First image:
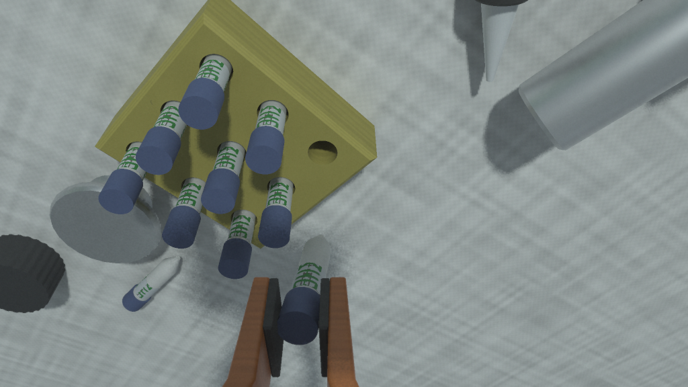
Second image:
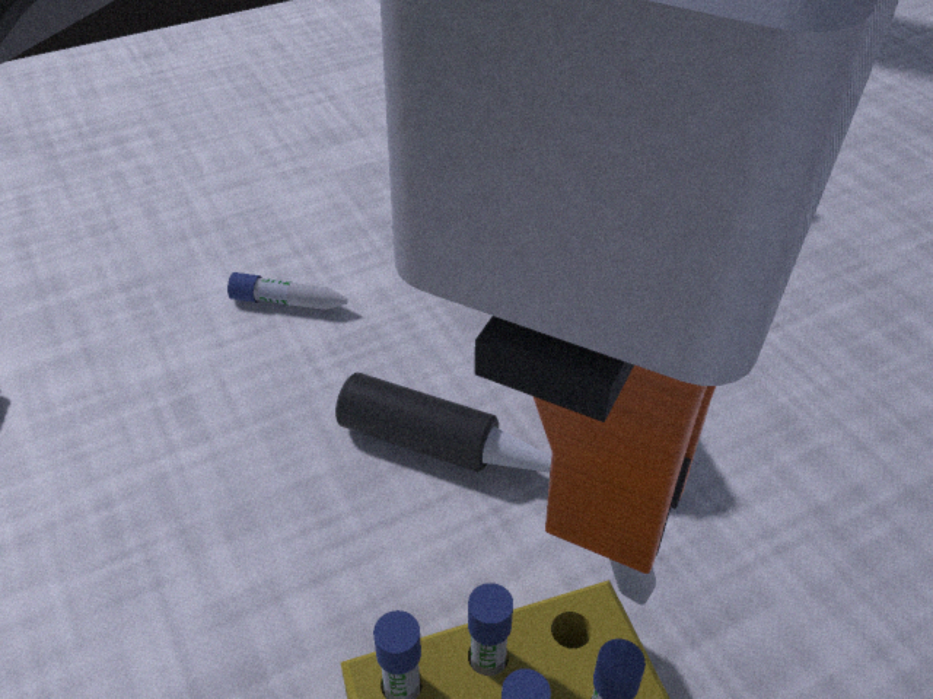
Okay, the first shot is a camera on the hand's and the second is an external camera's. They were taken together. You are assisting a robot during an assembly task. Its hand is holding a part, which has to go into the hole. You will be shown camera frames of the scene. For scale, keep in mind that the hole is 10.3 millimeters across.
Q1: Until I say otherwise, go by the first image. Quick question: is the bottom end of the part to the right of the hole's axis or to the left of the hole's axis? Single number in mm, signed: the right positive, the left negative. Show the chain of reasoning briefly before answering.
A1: Tip at [320, 237], hole at [322, 152]
Gap along the axis ≈ 26.0 mm
Pushed straight in, it lands at [323, 186]
Its miss has a component of 2.4 px to the right
Scale that way ≈ 2.82 px/mm
Offset = 2.4 / 2.82 = 0.9 mm
Final answer: +0.9
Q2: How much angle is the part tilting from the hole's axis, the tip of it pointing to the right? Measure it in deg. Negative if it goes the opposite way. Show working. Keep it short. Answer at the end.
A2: Tip at [320, 237]
30 mm back along its center line: [306, 292]
If it were straight, that would be at [317, 313]
The difference has a component of 11.5 px to the left
At about 3.63 px/mm, that's 11.5 / 3.63 = 3.2 mm
Its back end leans asin(3.2 / 30) = 6° that way, so its tip points to the right
Final answer: +6
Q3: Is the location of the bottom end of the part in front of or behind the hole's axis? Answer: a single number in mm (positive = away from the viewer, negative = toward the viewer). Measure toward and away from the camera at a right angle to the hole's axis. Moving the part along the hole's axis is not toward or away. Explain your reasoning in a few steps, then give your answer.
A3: The first image: tip at [320, 237], hole at [322, 152]
The second image: tip at [642, 600], hole at [571, 629]
Let g be the gap along the axis, d the offset away from the first image's camera, and s the offset to the right in the first image
s ≈ 0.8 mm
In the first image it looks 27.4 mm out along the axis: 0.59 g + 0.81 d = 27.4
In the second image it looks 14.6 mm across the axis (right is positive): 0.95 d + 0.3 s = 14.6
Solving: g = 25.7 mm, d = 15.1 mm
Final answer: +15.1
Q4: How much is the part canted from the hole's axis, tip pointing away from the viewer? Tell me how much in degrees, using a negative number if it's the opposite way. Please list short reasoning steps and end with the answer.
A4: Tip at [320, 237]
30 mm back along its center line: [306, 292]
If it were straight, that would be at [317, 313]
The difference has a component of 17.7 px toward the viewer
At about 2.25 px/mm, that's 17.7 / 2.25 = 7.9 mm
Its back end leans asin(7.9 / 30) = 15° that way, so its tip points away from the viewer
Final answer: +15
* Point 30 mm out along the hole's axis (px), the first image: [319, 211]
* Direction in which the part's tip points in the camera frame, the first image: [0.09, -0.42, 0.91]
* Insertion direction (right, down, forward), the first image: [0.00, -0.65, 0.76]
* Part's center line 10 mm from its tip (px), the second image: [635, 576]
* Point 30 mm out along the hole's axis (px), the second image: [582, 564]
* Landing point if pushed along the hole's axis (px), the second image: [627, 655]
